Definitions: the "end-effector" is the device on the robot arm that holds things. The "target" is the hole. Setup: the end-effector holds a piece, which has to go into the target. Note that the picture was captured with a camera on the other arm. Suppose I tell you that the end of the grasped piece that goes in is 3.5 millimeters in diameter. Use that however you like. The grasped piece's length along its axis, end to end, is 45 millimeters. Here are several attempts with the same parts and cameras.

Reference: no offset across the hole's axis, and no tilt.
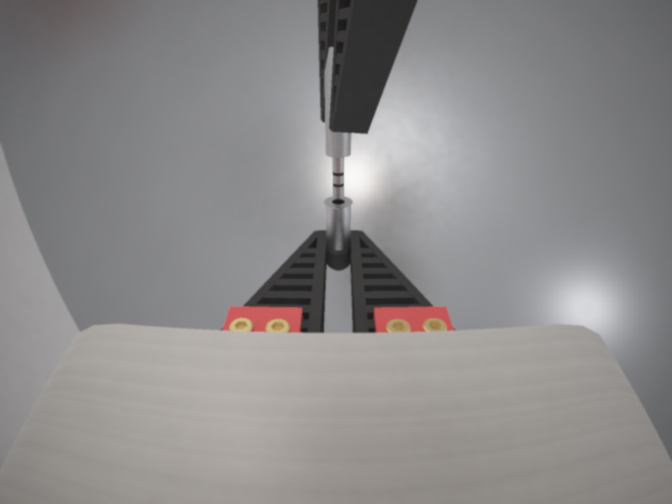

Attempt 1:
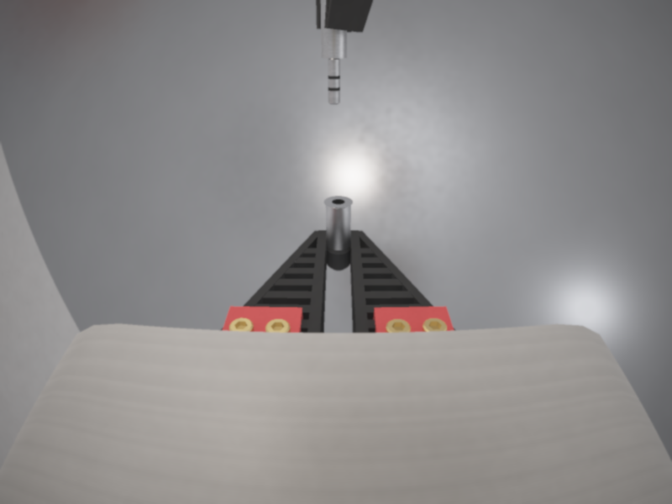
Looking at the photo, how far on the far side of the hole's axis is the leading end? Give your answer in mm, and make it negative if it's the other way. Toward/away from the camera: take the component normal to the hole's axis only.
8.0
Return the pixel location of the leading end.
(334, 104)

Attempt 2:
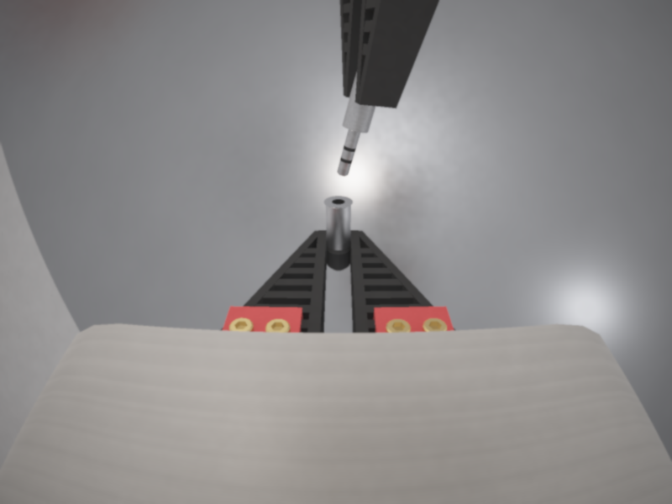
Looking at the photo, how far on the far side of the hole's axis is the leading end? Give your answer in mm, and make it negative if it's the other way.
-4.2
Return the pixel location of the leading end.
(342, 174)

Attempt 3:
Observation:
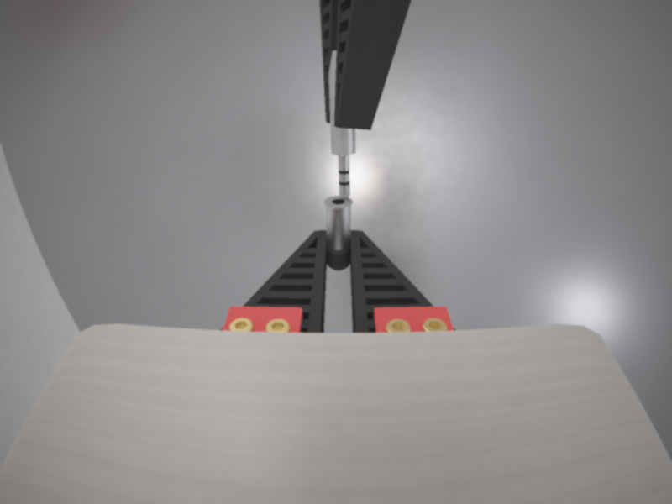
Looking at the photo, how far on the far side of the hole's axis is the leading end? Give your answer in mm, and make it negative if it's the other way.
3.1
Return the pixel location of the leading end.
(344, 196)

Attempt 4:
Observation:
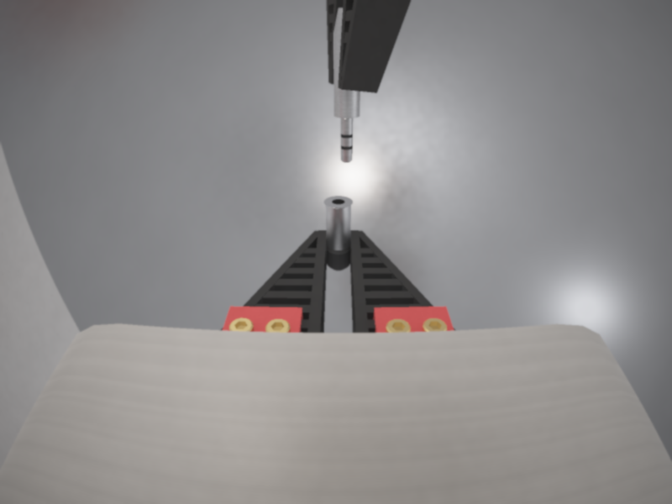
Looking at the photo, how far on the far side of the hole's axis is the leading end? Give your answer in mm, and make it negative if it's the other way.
2.0
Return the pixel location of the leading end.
(346, 161)

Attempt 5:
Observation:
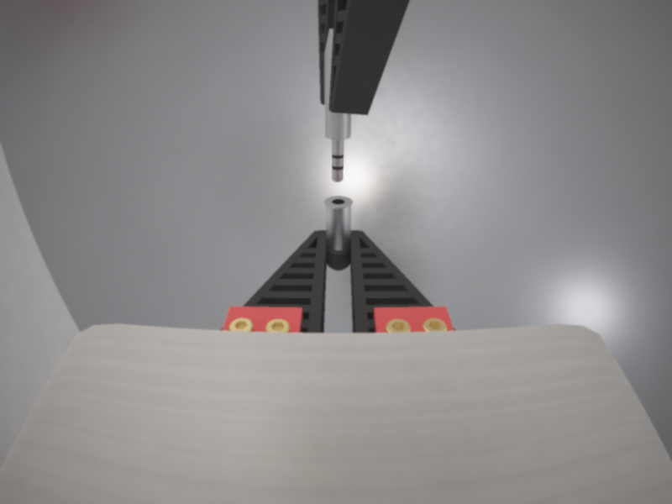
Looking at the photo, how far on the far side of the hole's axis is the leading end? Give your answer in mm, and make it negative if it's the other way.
1.1
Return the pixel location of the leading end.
(337, 180)

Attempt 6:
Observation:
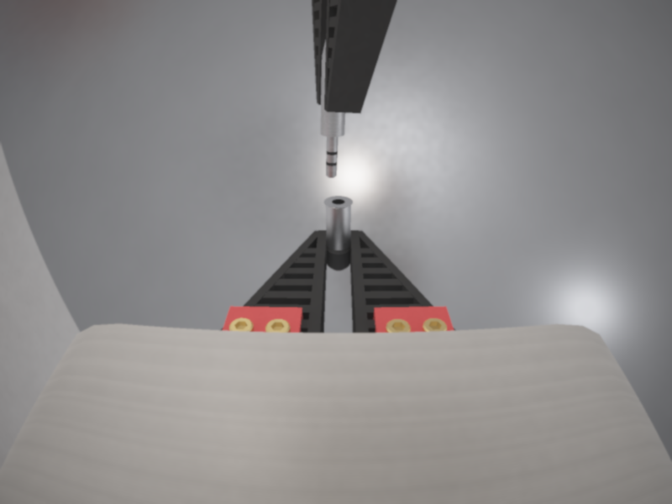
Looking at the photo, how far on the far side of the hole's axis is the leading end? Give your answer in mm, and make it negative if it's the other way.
7.5
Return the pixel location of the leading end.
(331, 176)

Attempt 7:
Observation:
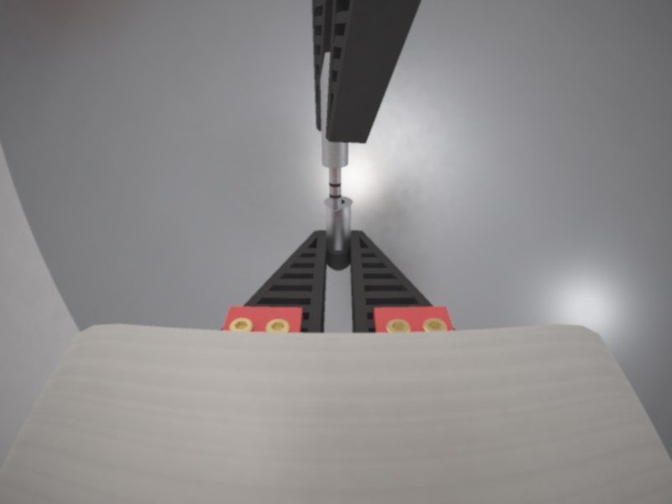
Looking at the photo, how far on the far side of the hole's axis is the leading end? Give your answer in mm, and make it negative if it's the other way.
-5.4
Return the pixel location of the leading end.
(335, 209)
